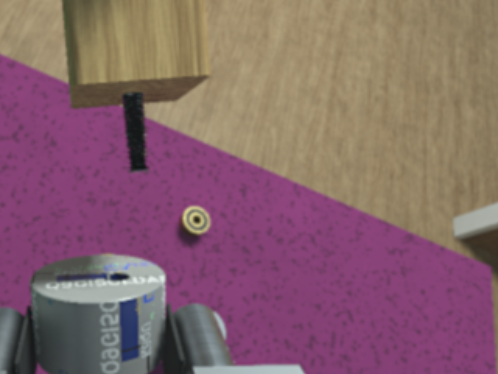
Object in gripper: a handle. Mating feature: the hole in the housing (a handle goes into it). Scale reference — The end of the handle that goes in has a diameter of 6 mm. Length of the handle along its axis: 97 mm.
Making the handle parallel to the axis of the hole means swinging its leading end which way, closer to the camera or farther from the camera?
farther

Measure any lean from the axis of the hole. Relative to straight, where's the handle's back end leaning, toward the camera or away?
It's leaning away from the camera.

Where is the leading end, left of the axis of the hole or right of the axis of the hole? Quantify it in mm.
right, 7 mm

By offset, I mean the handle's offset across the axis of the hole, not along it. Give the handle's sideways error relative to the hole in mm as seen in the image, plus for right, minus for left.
+7 mm

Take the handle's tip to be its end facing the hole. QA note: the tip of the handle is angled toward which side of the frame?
Right

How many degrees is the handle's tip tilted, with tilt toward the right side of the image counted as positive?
4°
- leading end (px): [138, 171]
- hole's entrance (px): [116, 276]
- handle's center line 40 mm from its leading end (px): [126, 13]
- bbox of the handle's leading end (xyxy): [127, 170, 149, 172]
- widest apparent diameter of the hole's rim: 26 px
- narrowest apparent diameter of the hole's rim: 9 px
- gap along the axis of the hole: 28 mm
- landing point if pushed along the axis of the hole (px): [140, 274]
